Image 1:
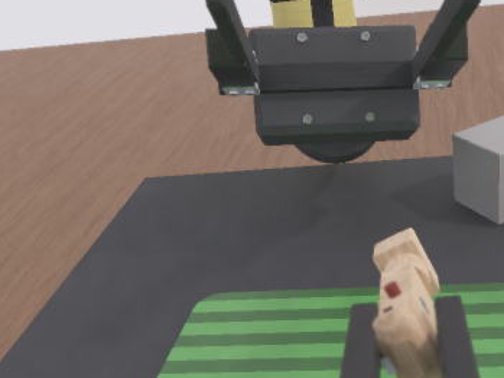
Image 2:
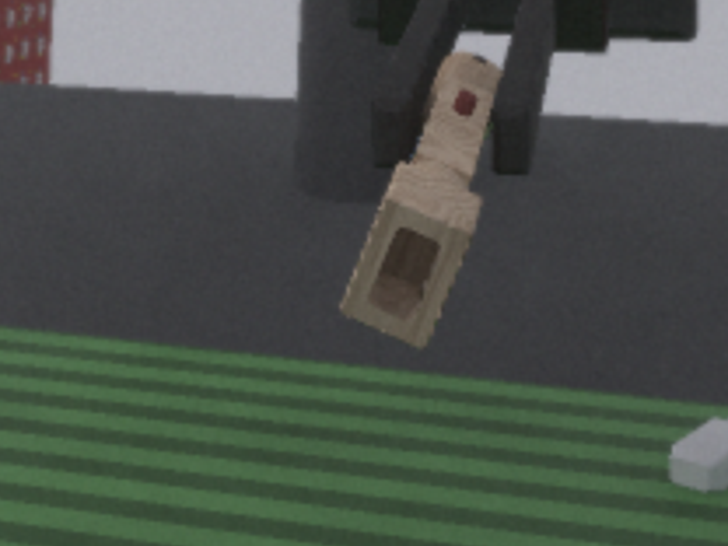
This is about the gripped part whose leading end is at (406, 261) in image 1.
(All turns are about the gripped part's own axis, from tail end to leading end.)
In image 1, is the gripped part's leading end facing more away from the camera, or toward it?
away
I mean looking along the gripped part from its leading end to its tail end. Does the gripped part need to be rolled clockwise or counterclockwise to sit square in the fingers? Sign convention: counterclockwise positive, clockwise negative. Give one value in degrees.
+22
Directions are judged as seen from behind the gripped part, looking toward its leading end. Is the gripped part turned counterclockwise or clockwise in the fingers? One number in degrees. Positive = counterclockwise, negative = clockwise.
+22
